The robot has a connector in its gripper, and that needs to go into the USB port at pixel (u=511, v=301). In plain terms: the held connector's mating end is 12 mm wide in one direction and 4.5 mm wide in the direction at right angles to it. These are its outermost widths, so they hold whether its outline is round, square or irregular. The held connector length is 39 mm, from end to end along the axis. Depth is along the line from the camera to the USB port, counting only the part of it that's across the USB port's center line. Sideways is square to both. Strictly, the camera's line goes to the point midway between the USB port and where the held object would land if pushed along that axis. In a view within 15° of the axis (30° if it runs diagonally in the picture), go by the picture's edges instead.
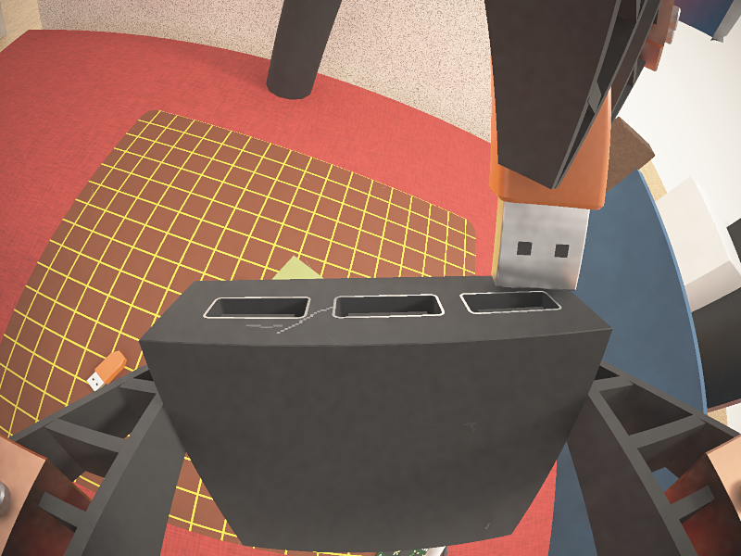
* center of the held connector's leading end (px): (533, 282)
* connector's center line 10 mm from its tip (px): (542, 213)
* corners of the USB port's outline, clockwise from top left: (461, 294), (543, 291), (560, 308), (472, 313)
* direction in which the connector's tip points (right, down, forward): [0.03, 0.92, 0.40]
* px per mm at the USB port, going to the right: 7.5
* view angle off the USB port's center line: 65 deg
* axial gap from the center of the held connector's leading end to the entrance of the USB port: 1.0 mm
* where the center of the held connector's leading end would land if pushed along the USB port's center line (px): (532, 289)
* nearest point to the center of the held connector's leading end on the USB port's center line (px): (512, 294)
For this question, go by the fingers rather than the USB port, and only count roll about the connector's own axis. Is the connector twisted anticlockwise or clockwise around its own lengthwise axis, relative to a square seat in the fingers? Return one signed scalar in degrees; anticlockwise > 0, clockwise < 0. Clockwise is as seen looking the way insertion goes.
29
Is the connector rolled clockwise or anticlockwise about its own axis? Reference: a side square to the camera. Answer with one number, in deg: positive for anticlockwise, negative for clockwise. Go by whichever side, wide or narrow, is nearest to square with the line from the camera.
18
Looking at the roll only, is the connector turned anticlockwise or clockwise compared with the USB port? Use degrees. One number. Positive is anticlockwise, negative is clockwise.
-13
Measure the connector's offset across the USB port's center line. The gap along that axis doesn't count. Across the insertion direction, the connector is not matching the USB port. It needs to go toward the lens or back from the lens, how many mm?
Toward the lens, 5.5 mm.
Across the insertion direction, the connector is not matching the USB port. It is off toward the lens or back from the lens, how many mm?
Back from the lens, 5.5 mm.
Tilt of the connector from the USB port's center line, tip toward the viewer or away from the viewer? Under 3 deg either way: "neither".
neither
